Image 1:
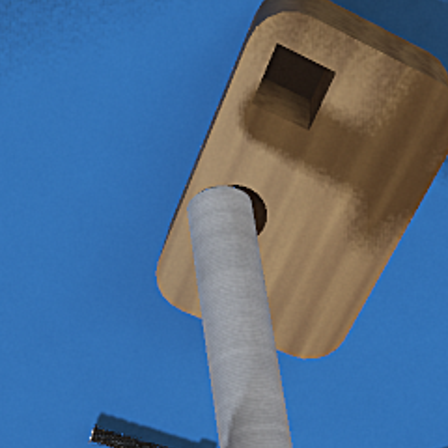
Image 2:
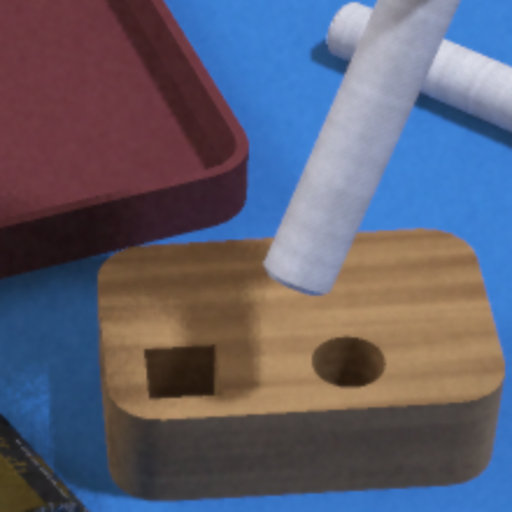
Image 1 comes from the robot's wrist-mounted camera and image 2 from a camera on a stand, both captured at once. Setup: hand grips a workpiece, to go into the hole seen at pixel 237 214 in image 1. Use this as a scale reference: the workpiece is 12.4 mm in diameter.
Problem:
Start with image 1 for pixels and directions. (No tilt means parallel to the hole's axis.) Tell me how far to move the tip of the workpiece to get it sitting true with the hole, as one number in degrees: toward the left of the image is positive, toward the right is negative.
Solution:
-17°
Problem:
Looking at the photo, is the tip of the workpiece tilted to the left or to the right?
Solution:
To the left.
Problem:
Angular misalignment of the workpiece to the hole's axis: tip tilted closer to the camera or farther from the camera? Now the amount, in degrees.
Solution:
closer, 29°
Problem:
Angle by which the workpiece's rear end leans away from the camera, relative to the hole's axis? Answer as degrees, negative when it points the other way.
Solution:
29
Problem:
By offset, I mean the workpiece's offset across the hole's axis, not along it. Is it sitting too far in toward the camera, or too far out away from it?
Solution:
Too far in toward the camera
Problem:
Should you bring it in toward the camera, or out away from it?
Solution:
Out away from it
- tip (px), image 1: (218, 202)
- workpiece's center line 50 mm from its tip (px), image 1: (255, 440)
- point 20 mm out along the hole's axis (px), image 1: (229, 253)
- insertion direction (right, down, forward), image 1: [0.00, -0.60, 0.80]
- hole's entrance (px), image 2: (348, 362)
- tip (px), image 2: (294, 282)
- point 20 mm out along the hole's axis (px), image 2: (355, 280)
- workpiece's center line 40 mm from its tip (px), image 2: (390, 64)
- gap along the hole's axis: 26.3 mm
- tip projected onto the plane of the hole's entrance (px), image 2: (288, 391)
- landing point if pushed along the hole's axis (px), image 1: (229, 154)
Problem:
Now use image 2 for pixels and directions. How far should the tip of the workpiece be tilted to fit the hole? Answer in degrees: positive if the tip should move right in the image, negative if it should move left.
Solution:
+19°
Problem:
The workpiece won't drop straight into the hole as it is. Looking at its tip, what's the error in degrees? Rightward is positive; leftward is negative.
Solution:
-19°
